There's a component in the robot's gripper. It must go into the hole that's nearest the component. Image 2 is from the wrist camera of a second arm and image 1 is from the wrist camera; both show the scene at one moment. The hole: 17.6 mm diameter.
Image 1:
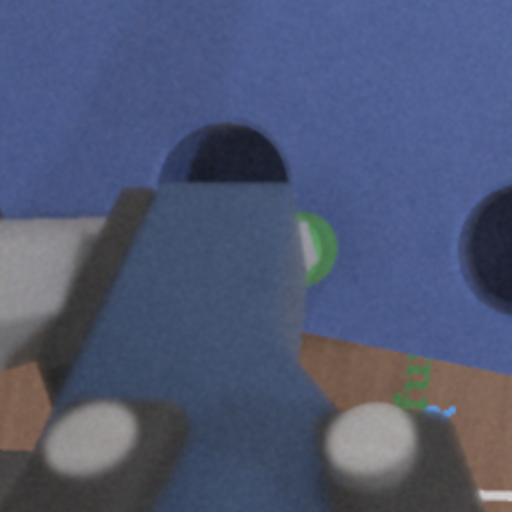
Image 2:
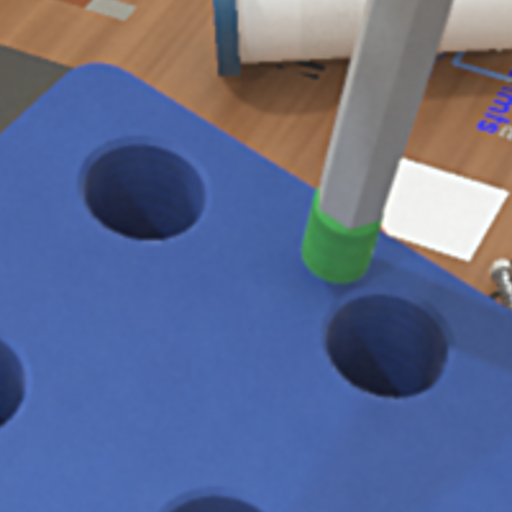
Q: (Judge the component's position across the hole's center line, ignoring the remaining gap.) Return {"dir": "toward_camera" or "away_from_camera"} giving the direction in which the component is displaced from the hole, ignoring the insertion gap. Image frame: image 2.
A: {"dir": "away_from_camera"}
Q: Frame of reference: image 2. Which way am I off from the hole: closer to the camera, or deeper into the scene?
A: Deeper into the scene.
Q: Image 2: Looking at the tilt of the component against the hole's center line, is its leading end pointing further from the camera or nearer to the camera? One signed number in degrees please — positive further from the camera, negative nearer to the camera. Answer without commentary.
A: 0
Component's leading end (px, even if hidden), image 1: (302, 248)
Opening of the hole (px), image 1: (220, 187)
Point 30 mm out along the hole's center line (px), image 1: (140, 181)
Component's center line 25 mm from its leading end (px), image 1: (247, 256)
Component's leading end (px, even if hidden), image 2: (334, 259)
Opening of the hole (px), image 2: (388, 341)
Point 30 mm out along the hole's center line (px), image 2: (445, 181)
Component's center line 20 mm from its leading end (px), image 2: (365, 150)
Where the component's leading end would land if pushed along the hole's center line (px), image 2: (332, 267)
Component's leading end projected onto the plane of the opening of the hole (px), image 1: (305, 248)
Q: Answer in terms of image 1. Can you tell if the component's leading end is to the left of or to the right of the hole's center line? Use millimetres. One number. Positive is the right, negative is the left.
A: 11.7
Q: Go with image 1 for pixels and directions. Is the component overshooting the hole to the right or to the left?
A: right
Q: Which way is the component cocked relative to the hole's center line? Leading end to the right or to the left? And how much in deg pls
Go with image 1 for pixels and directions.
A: 1 degree right
